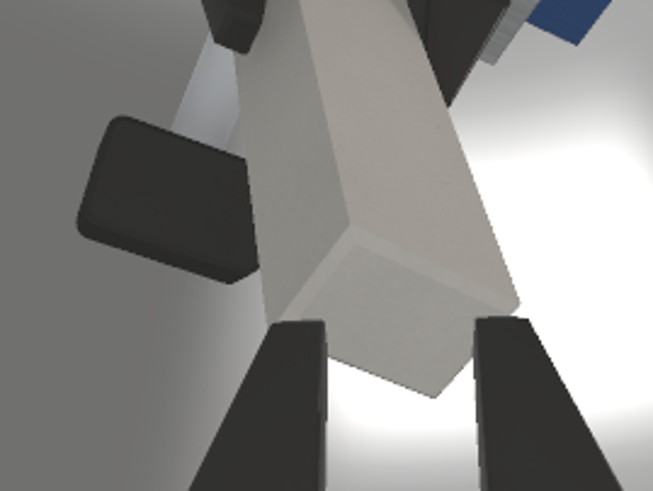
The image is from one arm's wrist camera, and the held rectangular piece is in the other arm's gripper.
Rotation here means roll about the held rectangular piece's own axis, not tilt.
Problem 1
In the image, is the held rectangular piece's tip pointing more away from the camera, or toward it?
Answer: toward

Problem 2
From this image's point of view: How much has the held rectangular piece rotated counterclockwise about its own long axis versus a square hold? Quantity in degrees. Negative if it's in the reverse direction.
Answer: -7.5
